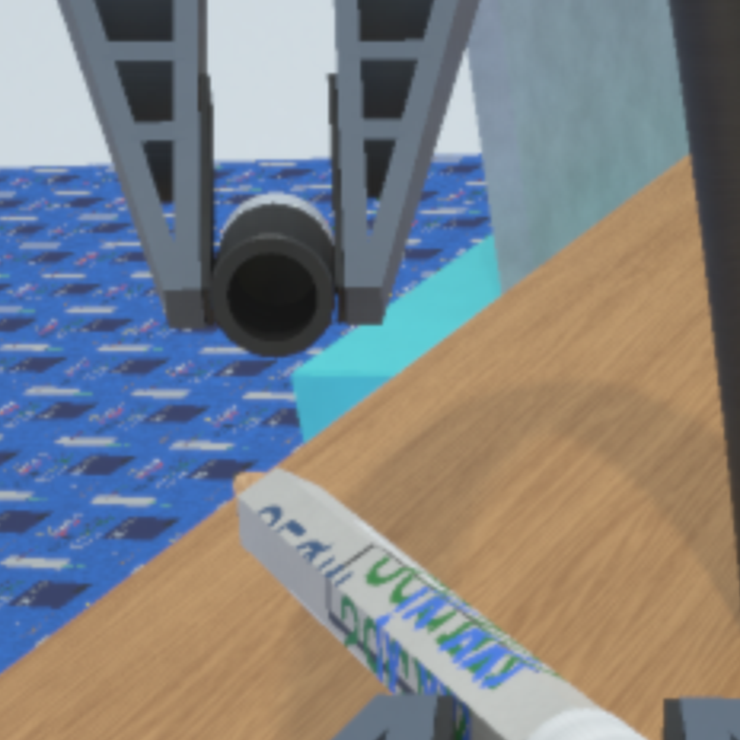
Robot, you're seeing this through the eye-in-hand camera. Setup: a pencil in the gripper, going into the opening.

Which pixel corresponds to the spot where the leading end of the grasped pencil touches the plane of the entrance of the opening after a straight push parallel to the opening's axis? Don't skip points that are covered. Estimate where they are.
[251, 369]

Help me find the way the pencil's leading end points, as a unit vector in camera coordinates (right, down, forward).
[-0.40, -0.32, 0.86]

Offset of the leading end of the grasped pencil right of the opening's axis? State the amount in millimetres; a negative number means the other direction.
-3.5

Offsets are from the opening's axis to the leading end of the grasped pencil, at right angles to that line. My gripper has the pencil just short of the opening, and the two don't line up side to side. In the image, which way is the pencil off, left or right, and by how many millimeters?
Left, 3.5 mm

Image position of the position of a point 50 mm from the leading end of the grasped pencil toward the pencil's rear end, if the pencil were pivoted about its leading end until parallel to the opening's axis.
[213, 643]

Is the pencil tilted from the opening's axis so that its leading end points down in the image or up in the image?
Down

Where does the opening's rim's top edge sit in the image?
[269, 252]

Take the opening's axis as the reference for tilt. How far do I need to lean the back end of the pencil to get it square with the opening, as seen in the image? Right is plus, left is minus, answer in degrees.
-18°

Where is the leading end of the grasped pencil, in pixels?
[236, 476]

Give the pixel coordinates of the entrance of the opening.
[272, 297]

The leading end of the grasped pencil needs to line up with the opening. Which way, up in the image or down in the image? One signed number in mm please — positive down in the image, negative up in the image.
-9.9

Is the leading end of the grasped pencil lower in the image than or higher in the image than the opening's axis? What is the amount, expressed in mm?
Lower, 9.9 mm
